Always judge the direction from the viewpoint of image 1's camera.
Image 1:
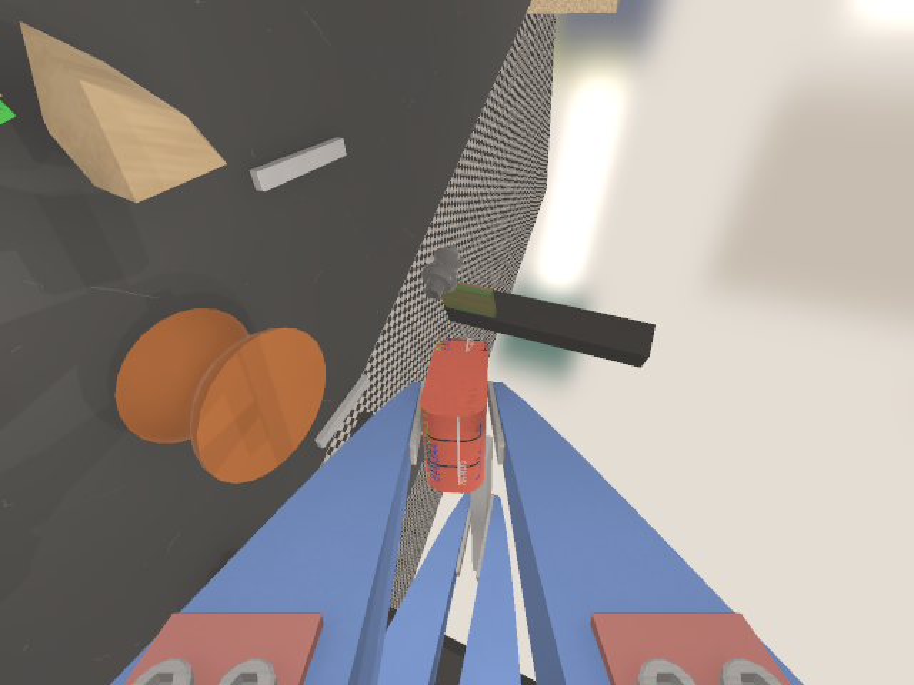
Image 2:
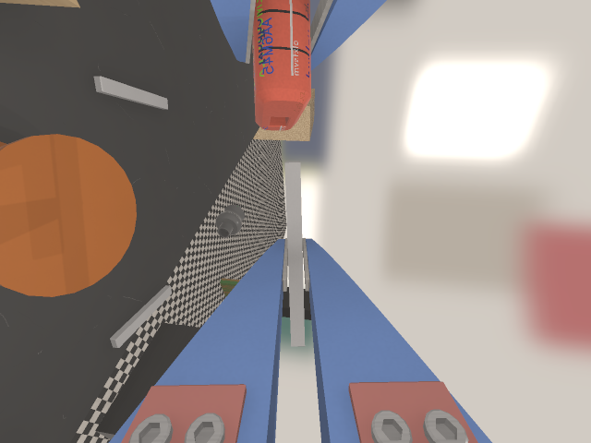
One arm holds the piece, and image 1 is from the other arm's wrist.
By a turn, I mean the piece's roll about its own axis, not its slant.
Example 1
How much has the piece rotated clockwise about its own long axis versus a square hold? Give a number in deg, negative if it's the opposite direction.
1
